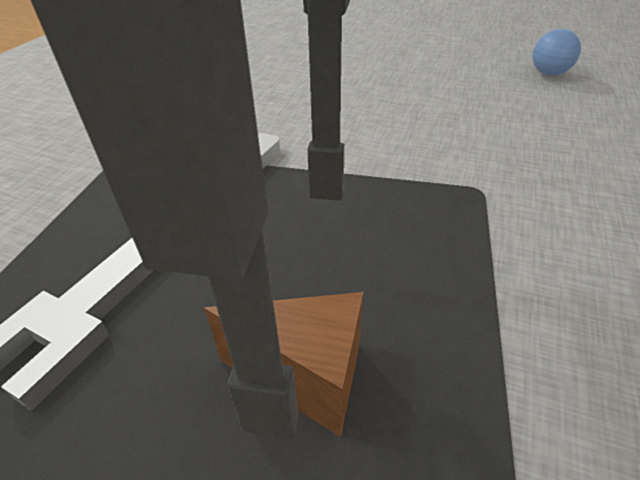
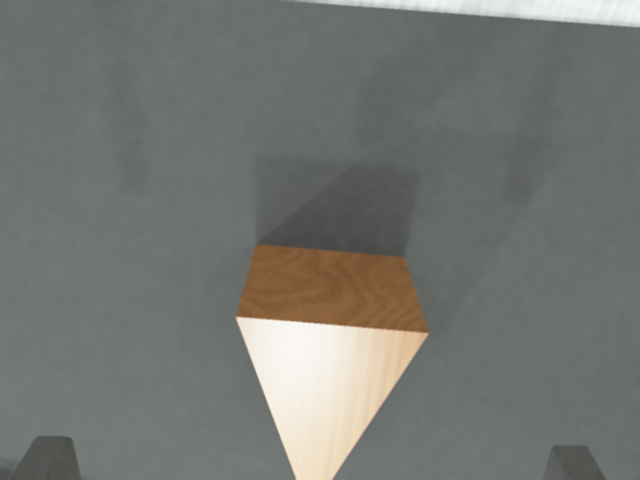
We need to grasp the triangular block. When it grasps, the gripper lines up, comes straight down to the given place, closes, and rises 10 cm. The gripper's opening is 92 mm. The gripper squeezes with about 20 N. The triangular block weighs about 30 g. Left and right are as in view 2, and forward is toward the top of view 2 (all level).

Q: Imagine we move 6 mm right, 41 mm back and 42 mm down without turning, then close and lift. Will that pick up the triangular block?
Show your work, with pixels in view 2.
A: Open fingertips: (181, 451) and (486, 456)
Their height above the table: 19 mm
Way in: clear.
The fingers overlap it by 20 mm from their tips.
Width at the pads: 4 mm
Once gripped, the pads press on it about 20° from head-on.
Weight: about 30 g
Center of mass: (323, 347), 37 mm horizontally from the middle of where it's gripped
The pads can hold that.
Answer: Yes
